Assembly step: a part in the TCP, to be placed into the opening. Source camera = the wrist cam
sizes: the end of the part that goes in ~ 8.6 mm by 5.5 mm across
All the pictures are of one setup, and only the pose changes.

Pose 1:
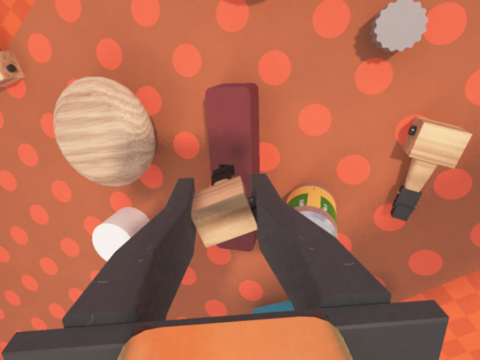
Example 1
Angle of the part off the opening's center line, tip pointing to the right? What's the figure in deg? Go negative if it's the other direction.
-18.3
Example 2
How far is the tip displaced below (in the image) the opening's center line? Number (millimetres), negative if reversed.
-2.6
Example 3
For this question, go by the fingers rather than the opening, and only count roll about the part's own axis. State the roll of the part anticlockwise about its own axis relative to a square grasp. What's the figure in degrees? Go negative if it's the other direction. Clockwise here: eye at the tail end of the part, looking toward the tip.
+18.3
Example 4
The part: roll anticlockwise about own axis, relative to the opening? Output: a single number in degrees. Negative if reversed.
+18.3
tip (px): (221, 171)

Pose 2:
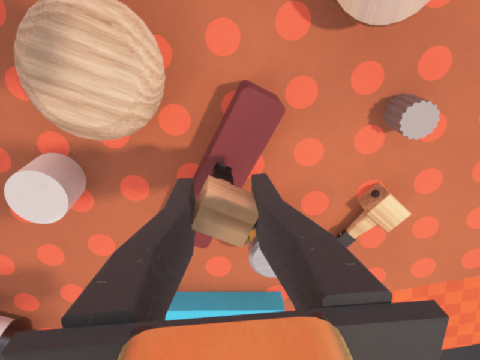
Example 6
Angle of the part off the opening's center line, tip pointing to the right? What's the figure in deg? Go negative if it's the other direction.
-1.4
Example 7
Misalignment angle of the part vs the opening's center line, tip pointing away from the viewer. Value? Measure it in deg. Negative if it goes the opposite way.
+5.0
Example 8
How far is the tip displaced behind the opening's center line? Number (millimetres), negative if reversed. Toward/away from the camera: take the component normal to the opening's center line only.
+0.1
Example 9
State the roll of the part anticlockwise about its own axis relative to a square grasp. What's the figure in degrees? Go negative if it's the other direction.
-27.2
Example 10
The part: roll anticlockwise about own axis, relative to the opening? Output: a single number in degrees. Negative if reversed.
+1.7
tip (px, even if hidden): (222, 171)

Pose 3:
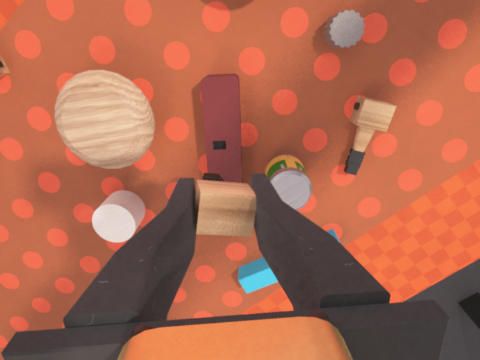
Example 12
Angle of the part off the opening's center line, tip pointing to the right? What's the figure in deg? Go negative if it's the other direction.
-10.1
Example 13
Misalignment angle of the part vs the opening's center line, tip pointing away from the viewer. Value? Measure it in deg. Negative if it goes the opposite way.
+9.9
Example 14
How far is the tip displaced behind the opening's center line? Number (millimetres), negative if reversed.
+2.8
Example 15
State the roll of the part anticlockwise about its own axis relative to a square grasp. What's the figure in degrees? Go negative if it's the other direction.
-10.3
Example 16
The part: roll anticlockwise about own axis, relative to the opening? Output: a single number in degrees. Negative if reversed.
-10.4
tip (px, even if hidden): (211, 177)

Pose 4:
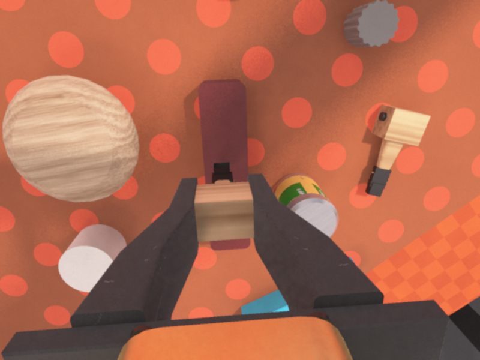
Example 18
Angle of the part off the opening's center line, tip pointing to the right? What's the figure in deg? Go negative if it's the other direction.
0.0
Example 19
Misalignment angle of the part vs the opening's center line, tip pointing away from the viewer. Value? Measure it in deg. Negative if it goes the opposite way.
0.0
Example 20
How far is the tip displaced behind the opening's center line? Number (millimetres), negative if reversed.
0.0
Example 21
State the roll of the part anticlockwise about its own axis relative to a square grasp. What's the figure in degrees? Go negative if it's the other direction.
0.0
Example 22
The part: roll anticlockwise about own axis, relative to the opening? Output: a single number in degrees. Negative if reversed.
0.0
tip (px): (222, 171)

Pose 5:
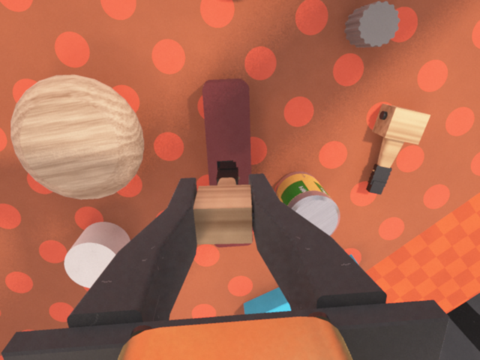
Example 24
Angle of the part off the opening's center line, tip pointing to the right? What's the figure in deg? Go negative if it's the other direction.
+4.8
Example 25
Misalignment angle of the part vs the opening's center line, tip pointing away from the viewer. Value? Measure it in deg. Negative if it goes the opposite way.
-5.5
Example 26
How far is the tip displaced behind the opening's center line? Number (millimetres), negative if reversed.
-3.2
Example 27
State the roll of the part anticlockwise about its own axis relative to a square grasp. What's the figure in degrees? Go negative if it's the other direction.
+0.2
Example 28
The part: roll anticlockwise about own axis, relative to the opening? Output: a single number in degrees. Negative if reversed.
0.0
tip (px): (228, 166)

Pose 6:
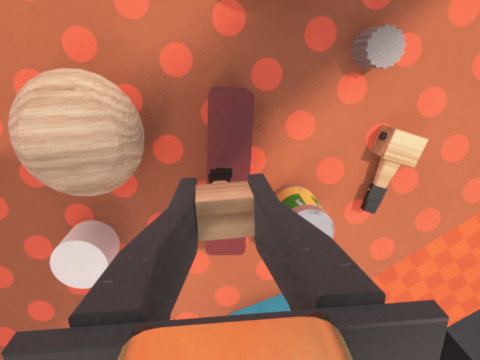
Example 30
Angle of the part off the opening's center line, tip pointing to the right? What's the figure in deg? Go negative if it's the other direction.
-2.5
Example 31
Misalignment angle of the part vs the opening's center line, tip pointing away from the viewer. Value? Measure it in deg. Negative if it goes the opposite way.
-0.2
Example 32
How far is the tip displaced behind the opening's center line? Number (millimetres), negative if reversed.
-2.8
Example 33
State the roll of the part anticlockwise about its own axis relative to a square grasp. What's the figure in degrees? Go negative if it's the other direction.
0.0
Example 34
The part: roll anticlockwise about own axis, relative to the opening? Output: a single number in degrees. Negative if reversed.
+5.0
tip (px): (217, 173)

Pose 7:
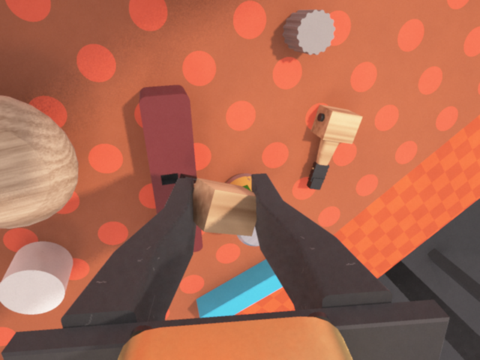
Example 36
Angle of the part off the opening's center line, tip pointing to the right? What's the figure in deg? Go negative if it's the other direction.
-14.5
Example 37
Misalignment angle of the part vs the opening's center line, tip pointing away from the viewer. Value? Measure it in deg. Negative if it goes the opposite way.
+9.1
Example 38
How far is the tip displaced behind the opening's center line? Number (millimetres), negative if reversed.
-1.8
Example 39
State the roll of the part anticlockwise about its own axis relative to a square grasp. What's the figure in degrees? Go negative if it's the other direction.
-20.4
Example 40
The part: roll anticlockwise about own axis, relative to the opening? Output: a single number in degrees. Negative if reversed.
-23.0
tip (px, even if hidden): (186, 179)

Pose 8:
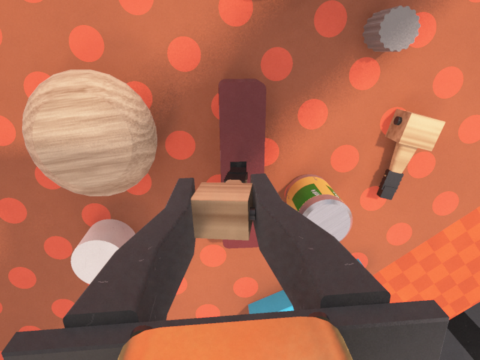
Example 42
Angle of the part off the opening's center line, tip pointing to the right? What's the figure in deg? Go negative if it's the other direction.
+11.4
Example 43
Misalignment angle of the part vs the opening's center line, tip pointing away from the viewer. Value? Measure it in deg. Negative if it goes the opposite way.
+2.6
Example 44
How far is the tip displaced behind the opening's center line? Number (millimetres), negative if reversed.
0.0
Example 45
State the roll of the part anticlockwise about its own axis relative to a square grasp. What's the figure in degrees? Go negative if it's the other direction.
-0.1
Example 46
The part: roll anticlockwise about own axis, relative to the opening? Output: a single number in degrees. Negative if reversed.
+1.9
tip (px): (239, 171)
